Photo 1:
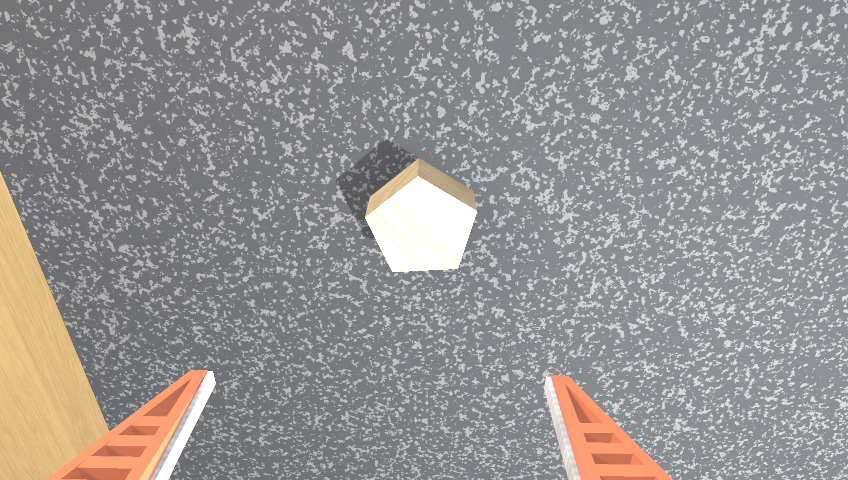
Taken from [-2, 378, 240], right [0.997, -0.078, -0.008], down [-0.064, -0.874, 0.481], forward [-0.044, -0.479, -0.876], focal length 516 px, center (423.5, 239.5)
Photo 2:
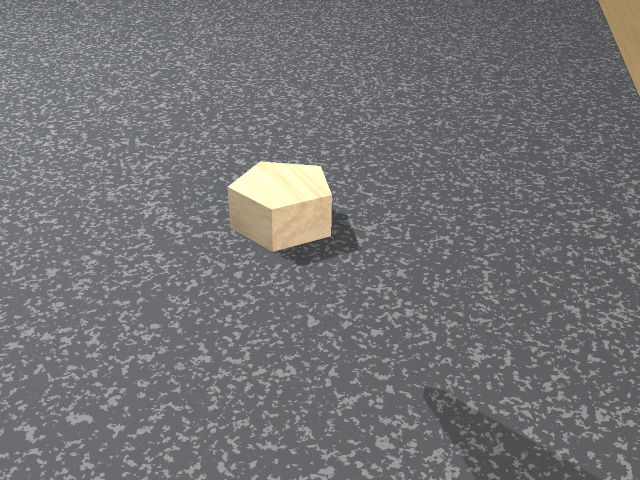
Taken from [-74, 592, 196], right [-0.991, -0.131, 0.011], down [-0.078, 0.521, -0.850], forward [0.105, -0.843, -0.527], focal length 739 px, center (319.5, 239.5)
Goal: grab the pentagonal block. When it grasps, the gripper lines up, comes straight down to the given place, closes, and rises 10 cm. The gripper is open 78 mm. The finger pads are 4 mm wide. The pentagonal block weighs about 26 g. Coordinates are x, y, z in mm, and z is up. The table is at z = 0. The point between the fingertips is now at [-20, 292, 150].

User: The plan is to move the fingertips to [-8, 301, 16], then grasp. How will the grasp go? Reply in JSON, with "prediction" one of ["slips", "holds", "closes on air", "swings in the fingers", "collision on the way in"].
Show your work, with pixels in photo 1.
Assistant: Open fingertips: [343, 148] and [515, 151]
Their height above the table: 16 mm
Way in: clear.
Between the pads: nothing. They close 8 mm to the side of it.
Answer: {"prediction": "closes on air"}
